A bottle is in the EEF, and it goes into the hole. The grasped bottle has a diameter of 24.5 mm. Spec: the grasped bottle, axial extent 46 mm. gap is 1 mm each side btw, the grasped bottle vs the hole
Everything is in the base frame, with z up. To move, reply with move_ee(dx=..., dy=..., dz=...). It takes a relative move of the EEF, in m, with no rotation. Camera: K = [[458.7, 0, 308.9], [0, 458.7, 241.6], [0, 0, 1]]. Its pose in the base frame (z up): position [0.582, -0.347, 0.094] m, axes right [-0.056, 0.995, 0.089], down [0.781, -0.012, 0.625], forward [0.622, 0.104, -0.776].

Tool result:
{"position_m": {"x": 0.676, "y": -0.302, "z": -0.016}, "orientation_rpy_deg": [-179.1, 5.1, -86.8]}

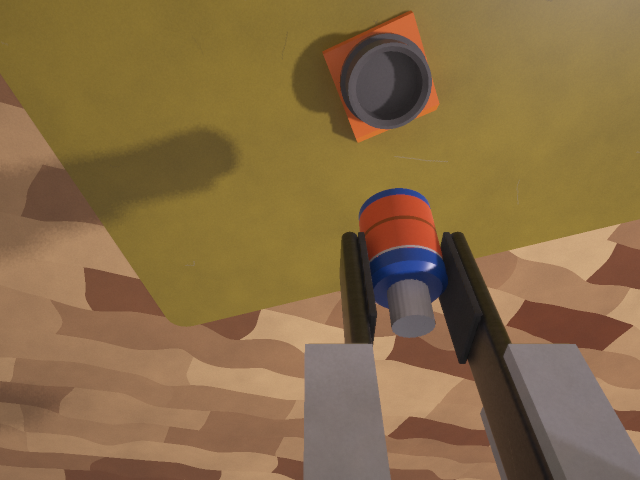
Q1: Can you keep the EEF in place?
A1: move_ee(dx=0.000, dy=0.000, dz=0.000)
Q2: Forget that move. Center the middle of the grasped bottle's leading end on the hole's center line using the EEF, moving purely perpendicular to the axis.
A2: move_ee(dx=-0.033, dy=0.002, dz=-0.005)
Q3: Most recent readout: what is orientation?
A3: [-179.1, 5.1, -86.8]
